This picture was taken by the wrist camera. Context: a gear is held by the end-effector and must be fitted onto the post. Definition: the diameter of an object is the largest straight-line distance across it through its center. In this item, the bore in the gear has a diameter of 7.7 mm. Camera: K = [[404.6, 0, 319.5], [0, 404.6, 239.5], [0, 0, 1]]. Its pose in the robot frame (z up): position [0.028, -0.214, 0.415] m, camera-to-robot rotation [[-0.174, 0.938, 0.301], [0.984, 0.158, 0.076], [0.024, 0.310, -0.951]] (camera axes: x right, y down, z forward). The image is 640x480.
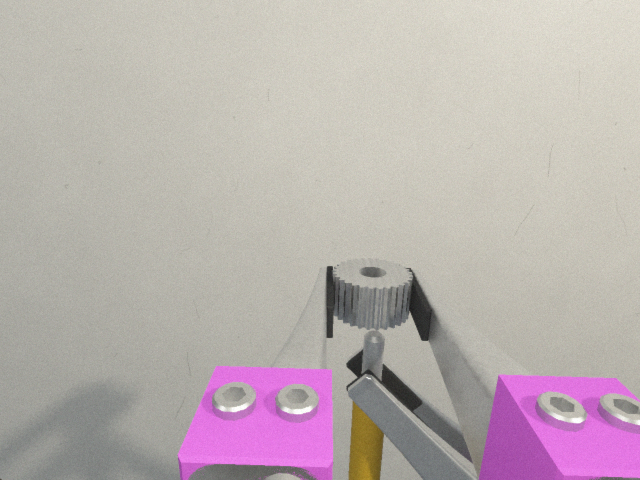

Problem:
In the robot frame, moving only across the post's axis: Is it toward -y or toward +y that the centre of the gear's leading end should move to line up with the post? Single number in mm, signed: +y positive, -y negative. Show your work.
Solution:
Move to the right ≈ 1.8 mm, along [-0.15, 0.97, 0.18]
Move further from the camera ≈ -1.7 mm, along [-0.03, 0.18, -0.98]
y: 1.8 × 0.97 + -1.7 × 0.18 = 1.4 mm
=> 1.4
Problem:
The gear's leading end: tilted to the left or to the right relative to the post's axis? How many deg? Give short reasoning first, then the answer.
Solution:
Leading end at (369,310)
10 mm back along its center line: (371,278)
If it were straight, that would be at (371,278)
The difference has a component of 0.0 px to the right
At about 3.58 px/mm, that's 0.0 / 3.58 = 0.0 mm
Its tail end leans asin(0.0 / 10) = 0° that way
=> 0°
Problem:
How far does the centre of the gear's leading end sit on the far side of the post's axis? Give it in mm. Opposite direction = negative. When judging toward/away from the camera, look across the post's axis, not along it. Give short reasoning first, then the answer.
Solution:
Leading end at (369,310), post at (374,333)
Gap along the axis ≈ 6.5 mm
Pushed straight on, it lands at (368,329)
Its miss has a component of 3.0 px further from the camera
Scale that way ≈ 1.78 px/mm
Offset = 3.0 / 1.78 = 1.7 mm
=> 1.7
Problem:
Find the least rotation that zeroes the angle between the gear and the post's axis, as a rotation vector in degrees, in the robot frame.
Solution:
[0, 0, 0]
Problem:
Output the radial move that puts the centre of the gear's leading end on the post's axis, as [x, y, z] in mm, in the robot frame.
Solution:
[-0.2, 1.5, 2.0]
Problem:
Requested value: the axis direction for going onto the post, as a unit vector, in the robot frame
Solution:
[0.99, 0.15, -0.01]
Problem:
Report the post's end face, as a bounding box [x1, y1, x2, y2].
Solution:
[368, 330, 380, 336]
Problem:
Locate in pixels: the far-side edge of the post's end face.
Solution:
(374,330)
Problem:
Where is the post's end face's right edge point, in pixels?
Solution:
(380,334)
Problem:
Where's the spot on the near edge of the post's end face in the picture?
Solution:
(374,336)
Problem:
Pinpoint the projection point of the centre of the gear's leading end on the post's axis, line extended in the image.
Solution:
(376,313)
